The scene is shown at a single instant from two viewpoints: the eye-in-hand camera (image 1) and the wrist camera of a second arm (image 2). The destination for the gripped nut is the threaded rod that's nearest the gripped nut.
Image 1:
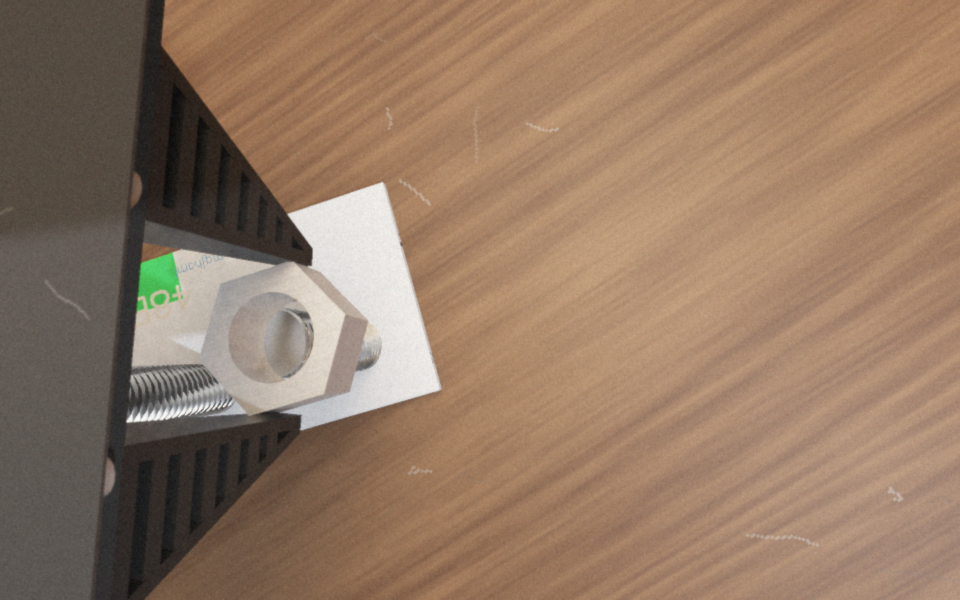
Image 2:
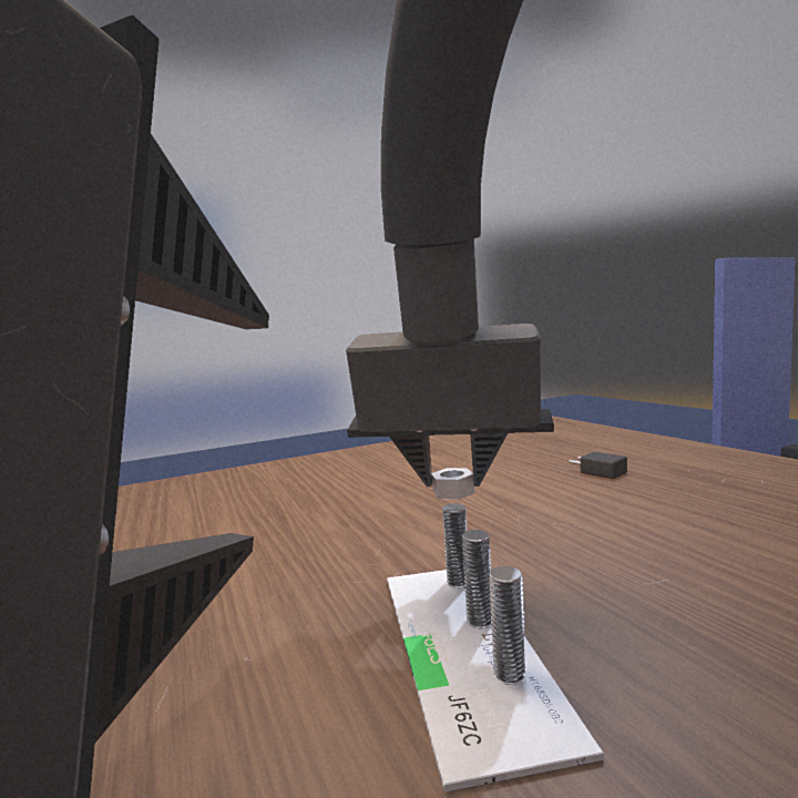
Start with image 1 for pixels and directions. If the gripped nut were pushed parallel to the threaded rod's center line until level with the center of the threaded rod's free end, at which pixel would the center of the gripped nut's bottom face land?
(315, 341)
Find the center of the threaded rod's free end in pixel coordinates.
(274, 342)
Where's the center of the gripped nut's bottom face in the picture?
(302, 341)
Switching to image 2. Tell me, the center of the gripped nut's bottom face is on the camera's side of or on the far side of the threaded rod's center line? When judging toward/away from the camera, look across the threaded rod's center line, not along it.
far side
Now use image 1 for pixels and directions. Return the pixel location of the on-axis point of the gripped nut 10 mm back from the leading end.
(279, 338)
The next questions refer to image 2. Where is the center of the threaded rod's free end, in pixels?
(454, 507)
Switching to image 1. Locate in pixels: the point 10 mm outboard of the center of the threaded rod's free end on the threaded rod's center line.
(251, 341)
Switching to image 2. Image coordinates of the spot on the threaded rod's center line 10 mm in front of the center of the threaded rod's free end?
(453, 492)
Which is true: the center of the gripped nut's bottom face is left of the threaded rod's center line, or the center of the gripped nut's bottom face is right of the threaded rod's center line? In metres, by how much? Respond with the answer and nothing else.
0.000 m
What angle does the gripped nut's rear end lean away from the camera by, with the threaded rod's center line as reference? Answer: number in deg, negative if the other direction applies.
0
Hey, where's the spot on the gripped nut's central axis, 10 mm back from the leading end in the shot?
(452, 478)
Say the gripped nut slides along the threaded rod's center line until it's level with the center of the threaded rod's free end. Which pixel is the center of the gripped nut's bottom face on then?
(454, 502)
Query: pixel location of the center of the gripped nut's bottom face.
(453, 492)
